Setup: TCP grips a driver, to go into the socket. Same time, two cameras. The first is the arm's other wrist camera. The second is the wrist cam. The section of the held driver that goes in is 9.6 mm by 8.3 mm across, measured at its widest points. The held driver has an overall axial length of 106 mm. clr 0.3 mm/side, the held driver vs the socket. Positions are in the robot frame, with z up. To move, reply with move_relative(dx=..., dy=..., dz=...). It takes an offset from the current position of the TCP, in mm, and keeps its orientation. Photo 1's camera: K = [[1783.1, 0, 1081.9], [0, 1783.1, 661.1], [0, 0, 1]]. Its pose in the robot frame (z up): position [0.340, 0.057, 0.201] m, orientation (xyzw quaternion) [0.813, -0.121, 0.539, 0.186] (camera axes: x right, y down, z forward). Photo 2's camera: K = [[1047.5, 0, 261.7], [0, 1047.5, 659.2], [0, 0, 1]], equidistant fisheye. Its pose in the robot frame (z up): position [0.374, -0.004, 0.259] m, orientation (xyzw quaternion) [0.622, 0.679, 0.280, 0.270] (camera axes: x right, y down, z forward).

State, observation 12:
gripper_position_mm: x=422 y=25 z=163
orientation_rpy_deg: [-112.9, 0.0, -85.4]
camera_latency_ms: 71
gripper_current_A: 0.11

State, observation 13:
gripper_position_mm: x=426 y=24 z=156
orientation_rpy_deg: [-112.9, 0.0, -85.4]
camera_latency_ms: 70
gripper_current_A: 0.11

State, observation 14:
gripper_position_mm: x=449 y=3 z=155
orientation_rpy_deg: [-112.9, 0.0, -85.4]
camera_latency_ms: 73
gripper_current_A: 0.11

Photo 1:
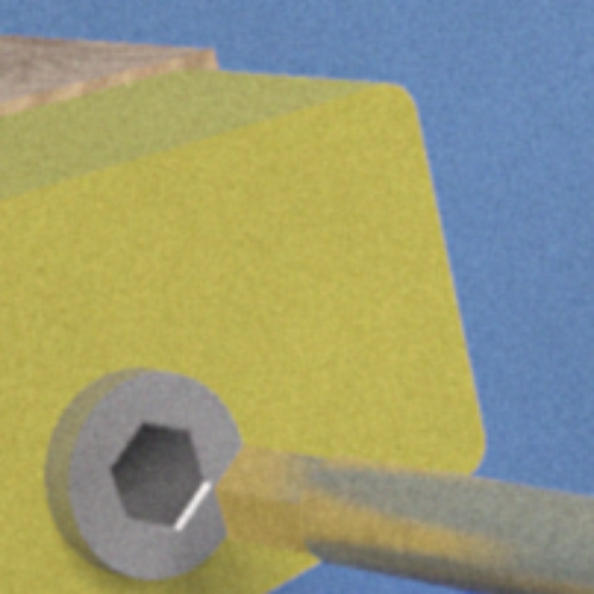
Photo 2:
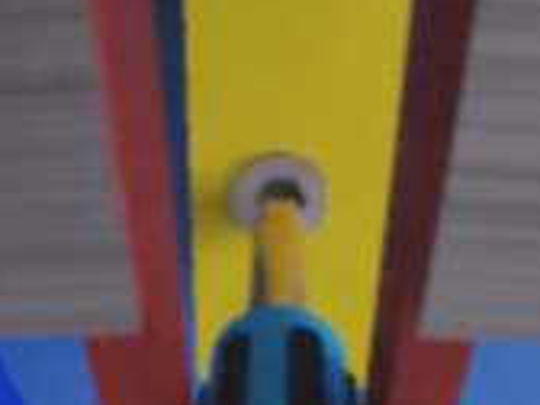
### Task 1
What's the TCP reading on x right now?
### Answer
449
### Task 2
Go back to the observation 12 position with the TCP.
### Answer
move_relative(dx=-27, dy=22, dz=8)
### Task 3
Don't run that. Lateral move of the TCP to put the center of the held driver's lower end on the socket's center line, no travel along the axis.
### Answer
move_relative(dx=0, dy=0, dz=0)
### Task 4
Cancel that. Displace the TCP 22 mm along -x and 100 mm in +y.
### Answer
move_relative(dx=-22, dy=100, dz=0)
